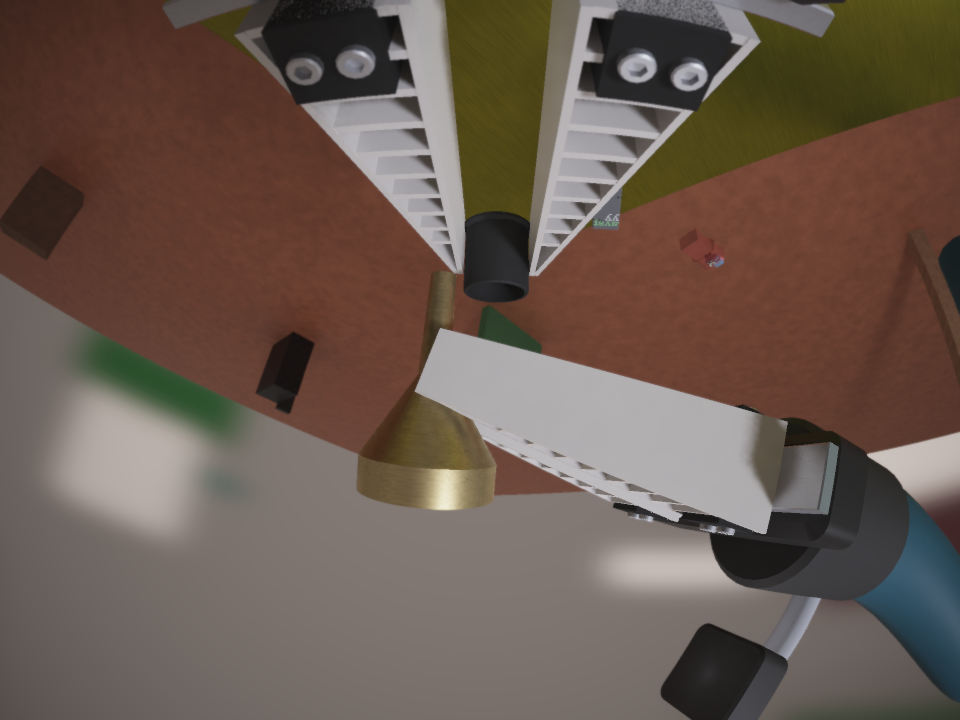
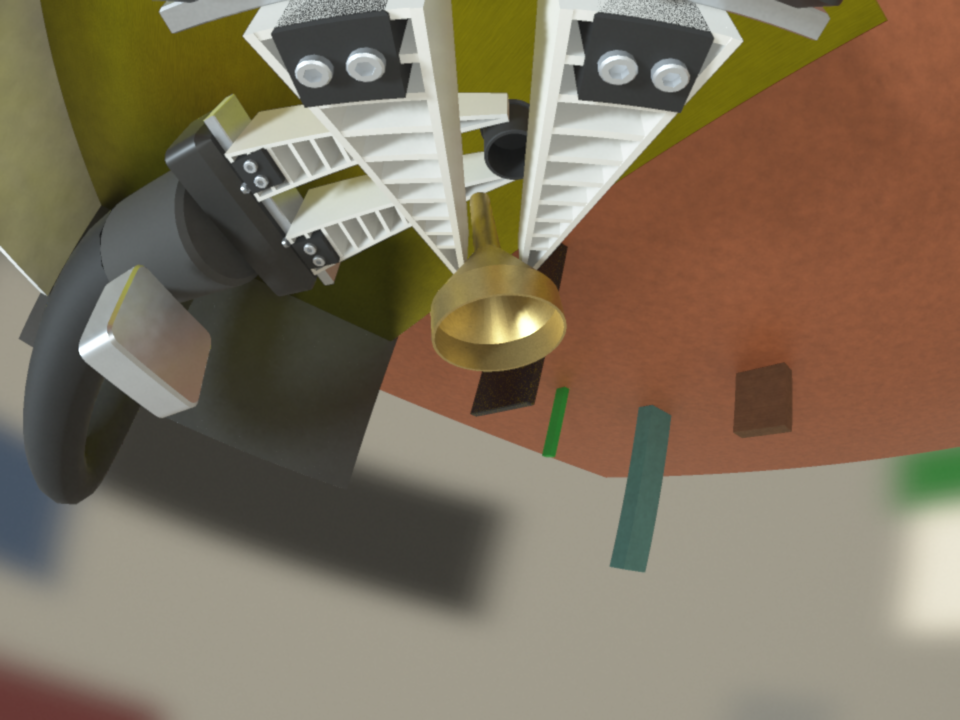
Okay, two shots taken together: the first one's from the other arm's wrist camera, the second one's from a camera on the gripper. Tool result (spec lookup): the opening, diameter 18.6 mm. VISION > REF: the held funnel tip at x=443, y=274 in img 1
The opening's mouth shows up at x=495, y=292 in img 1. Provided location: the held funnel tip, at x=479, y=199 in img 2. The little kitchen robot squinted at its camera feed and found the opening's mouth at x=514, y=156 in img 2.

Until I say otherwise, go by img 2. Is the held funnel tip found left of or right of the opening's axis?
Left

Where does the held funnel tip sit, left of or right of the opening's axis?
Left

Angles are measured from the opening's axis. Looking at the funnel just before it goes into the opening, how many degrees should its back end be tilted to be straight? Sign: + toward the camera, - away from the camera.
+2°

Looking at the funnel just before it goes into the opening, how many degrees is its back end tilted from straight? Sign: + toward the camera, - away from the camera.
-2°
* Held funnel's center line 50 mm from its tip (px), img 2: x=494, y=302
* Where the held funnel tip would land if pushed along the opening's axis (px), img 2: x=479, y=198
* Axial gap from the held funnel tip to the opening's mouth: 0.5 mm

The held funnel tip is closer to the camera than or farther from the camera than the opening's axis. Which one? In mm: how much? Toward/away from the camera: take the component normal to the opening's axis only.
Farther, 18.3 mm

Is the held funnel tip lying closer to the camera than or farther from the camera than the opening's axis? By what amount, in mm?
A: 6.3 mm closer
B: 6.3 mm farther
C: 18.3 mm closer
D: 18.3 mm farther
D
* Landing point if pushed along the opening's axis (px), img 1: x=443, y=273
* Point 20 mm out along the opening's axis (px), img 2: x=517, y=188
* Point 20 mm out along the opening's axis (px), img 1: x=494, y=353
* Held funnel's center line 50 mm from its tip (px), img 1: x=428, y=448
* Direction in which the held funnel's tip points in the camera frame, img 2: [-0.09, -0.85, 0.52]

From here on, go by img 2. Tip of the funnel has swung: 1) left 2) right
1

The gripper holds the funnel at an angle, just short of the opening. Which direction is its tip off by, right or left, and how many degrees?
Left, 5 degrees
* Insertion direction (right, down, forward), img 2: [0.00, -0.84, 0.54]

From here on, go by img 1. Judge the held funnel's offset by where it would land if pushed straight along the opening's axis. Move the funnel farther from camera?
Yes

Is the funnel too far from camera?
No
